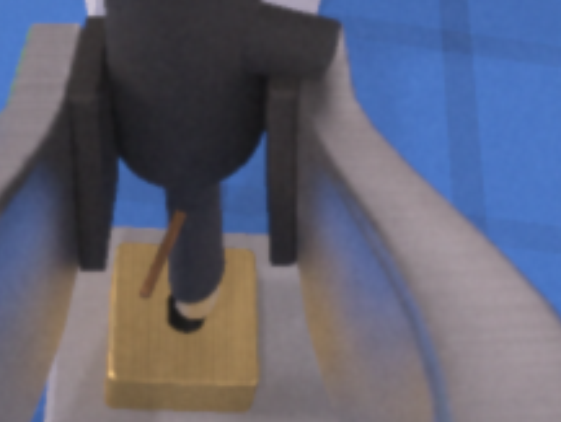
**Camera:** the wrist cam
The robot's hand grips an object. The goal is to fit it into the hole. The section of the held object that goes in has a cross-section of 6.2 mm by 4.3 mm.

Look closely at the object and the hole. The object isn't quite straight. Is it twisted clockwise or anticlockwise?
clockwise

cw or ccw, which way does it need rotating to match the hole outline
ccw

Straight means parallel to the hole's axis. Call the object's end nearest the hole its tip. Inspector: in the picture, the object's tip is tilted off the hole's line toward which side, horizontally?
Right

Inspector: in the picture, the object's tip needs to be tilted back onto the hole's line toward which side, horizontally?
Left

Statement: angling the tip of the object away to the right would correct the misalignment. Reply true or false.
false

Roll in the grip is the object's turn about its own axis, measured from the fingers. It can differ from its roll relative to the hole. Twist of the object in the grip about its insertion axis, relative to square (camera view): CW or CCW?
CW

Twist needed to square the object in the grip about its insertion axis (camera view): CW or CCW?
CCW

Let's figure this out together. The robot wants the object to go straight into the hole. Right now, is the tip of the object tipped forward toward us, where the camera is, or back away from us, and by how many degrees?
Back away from us, 5 degrees.

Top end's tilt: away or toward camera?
toward

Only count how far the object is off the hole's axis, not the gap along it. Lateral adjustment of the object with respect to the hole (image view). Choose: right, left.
Left

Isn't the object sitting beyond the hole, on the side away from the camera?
No
